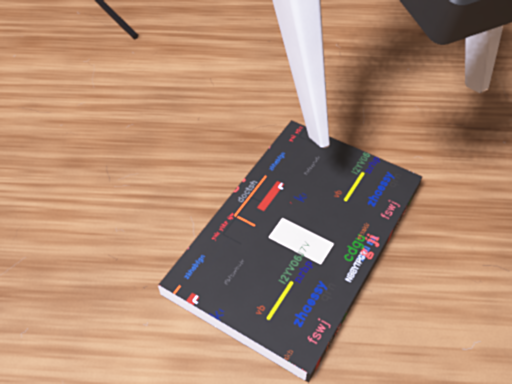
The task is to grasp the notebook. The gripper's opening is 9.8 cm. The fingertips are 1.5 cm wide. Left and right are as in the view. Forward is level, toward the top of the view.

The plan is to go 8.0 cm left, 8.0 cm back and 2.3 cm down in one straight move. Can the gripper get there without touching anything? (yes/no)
yes
